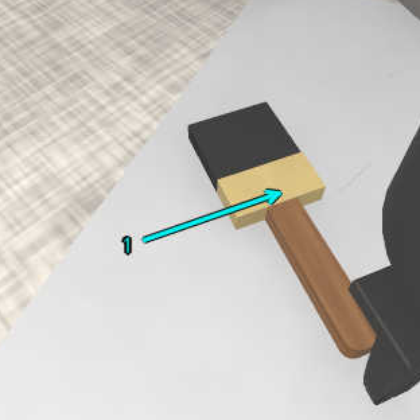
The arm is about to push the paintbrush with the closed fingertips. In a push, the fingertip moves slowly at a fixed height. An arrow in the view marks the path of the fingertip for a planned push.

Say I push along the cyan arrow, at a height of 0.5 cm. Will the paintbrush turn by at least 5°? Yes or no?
No
